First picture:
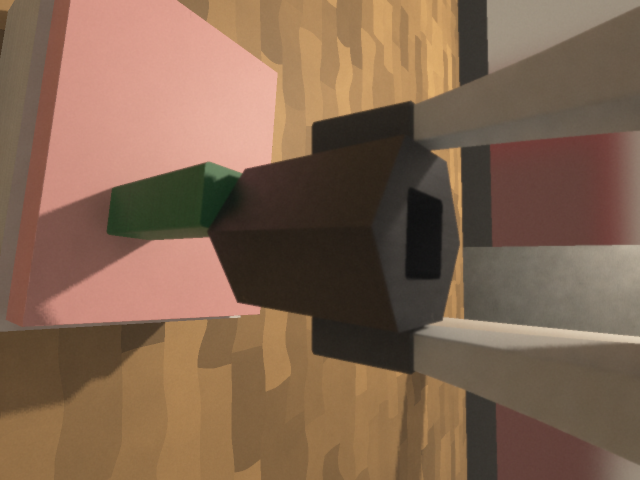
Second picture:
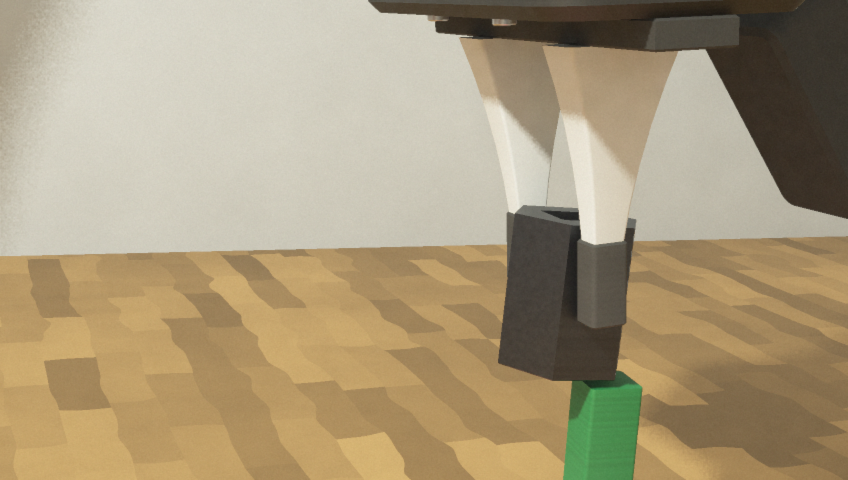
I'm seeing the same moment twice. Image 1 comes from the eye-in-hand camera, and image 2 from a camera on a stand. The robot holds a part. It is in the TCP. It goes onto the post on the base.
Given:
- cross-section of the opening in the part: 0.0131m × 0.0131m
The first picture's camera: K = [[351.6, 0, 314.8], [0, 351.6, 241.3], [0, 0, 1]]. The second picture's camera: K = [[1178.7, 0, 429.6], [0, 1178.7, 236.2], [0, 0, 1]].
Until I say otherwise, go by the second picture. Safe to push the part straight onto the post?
No. Swing the part's back end 3° towards the camera, pivoting on its leading end. Roll it 3° clockwise, as seen from its back end. Shift the part 11.5 mm right and 1.9 mm towards the camera. Then guide it straight on.
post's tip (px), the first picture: [230, 200]
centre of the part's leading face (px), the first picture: [269, 238]
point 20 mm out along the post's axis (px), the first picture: [307, 188]
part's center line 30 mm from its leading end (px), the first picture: [394, 236]
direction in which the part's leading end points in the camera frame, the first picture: [-0.76, 0.00, 0.65]
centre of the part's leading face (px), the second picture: [558, 364]
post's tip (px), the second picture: [607, 380]
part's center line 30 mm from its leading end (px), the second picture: [574, 238]
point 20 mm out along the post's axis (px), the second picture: [615, 296]
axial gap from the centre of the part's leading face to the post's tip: 2.0 mm
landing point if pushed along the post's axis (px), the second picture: [558, 372]
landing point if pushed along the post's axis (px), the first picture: [262, 238]
